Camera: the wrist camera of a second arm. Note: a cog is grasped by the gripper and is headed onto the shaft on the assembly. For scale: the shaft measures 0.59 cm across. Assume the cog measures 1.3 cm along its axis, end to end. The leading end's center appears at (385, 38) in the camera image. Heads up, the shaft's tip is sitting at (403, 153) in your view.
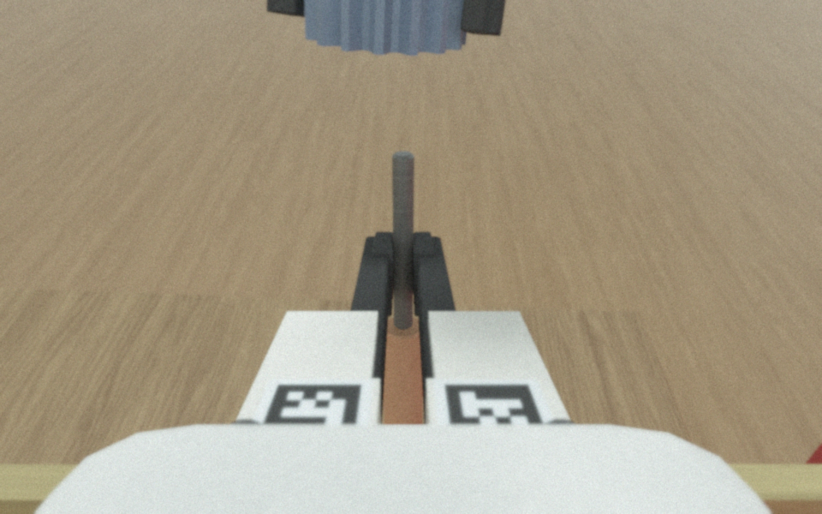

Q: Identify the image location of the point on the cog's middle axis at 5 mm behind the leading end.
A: (386, 16)
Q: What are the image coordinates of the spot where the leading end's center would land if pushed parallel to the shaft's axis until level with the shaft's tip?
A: (386, 153)
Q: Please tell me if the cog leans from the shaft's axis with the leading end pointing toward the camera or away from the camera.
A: away
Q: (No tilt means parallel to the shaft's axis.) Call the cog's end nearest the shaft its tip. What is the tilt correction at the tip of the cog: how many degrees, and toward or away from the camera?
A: 4° toward the camera
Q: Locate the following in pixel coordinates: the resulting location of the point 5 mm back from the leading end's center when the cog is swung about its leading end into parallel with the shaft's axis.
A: (385, 16)
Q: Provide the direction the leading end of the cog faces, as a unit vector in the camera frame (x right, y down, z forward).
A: [-0.06, 0.86, 0.50]
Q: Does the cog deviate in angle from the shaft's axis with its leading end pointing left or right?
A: left
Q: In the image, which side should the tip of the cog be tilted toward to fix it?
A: Right
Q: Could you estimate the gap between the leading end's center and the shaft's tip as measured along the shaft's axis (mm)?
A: 28.1
